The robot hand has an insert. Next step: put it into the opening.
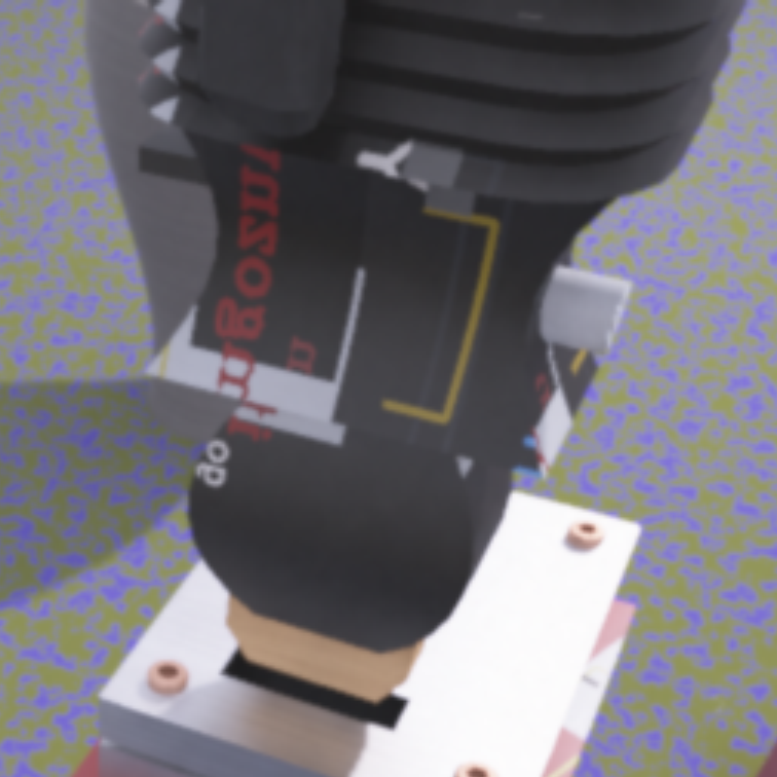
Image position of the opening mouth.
[314, 686]
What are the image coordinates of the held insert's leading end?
[317, 668]
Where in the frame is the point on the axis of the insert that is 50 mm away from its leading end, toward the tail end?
[414, 146]
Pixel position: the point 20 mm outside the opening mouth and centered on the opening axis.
[343, 524]
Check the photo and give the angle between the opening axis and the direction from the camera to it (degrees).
49°
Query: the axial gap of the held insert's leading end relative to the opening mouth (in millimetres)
2 mm
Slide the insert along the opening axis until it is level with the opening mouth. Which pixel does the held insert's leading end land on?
[314, 686]
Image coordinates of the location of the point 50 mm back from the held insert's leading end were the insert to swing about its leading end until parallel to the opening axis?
[412, 144]
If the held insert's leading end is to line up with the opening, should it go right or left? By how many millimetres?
0 mm
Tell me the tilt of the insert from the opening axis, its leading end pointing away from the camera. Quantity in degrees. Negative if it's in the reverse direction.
0
